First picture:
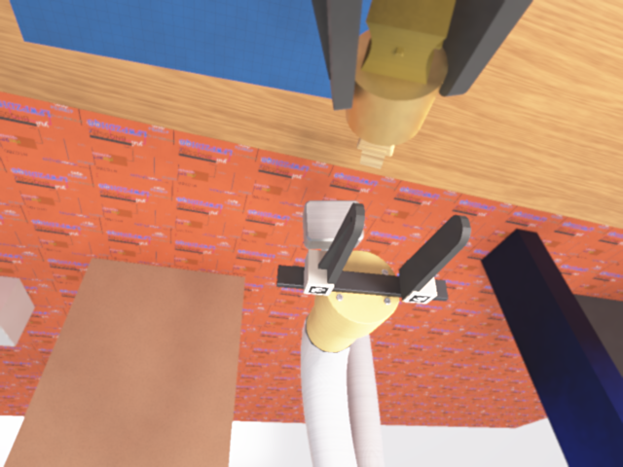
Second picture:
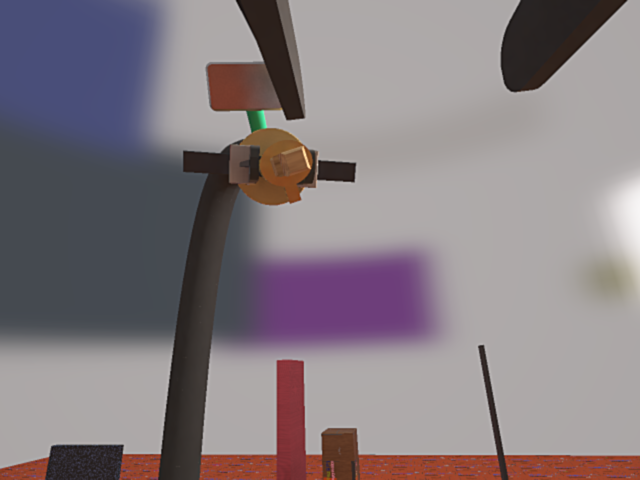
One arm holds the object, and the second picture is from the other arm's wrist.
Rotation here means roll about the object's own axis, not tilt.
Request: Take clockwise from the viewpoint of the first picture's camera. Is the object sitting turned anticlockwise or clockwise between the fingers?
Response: clockwise
